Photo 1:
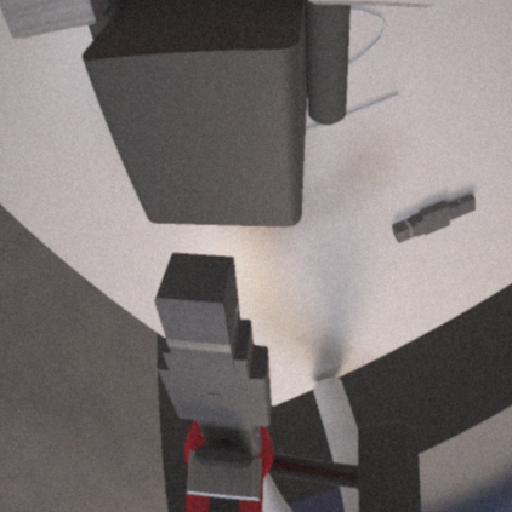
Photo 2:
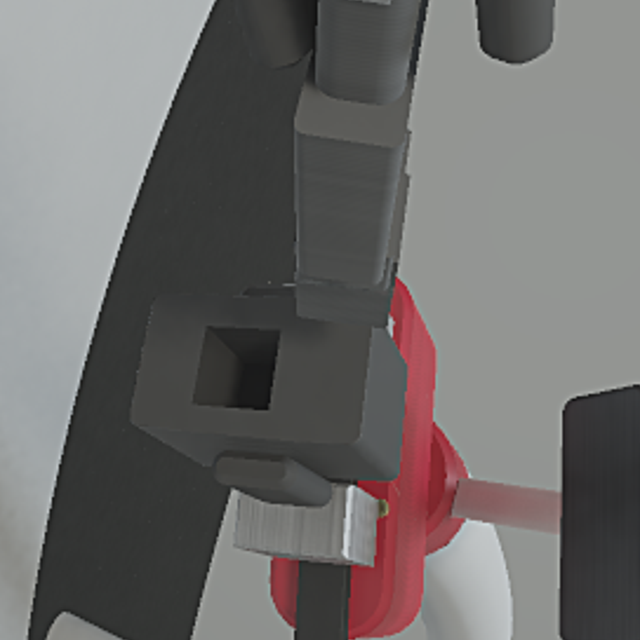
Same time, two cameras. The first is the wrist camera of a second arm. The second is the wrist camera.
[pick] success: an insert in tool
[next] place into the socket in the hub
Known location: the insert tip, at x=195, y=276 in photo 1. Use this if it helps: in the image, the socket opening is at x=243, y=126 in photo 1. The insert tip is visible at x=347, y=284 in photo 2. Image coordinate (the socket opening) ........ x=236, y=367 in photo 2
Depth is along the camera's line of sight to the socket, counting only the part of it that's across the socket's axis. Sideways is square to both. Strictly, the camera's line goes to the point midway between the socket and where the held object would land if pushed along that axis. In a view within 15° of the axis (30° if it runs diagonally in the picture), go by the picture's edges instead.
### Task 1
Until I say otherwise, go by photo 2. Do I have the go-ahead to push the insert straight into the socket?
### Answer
No. Swing the insert's back end 16 degrees left and 2 degrees down in the image, pivoting on its tip. Move the insert 27 mm left and 9 mm down in the image. Then slide it straight in.
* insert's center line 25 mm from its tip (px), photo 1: x=209, y=343
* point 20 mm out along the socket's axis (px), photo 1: x=251, y=187
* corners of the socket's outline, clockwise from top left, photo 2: x=206, y=326, x=281, y=329, x=268, y=410, x=191, y=404
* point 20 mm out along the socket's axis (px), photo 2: x=194, y=328
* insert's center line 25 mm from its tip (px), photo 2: x=353, y=208
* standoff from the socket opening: 19 mm
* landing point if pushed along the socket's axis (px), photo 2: x=372, y=326
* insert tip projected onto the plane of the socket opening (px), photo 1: x=172, y=223
